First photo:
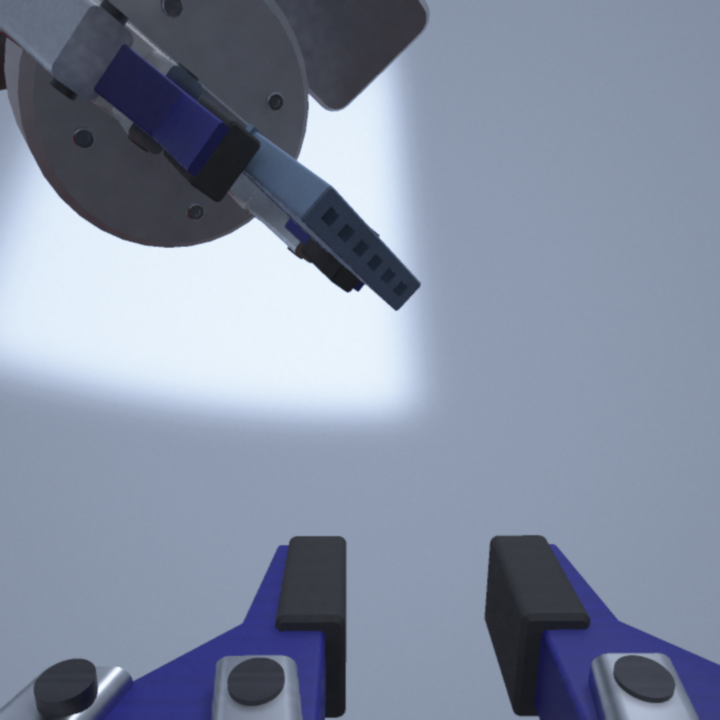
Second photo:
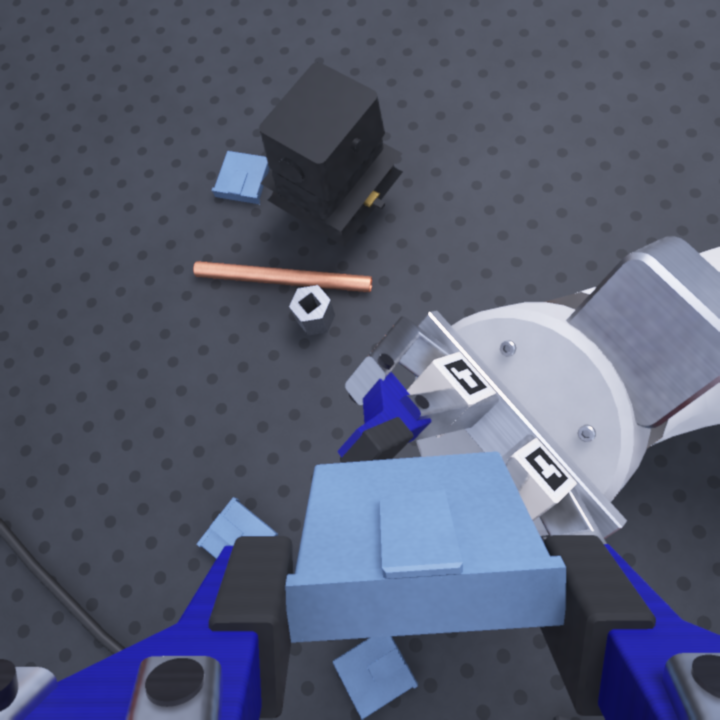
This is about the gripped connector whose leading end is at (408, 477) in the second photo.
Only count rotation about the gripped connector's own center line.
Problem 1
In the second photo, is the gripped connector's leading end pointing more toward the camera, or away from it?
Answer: Away
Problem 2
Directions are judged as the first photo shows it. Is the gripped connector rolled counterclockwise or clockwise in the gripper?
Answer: Clockwise
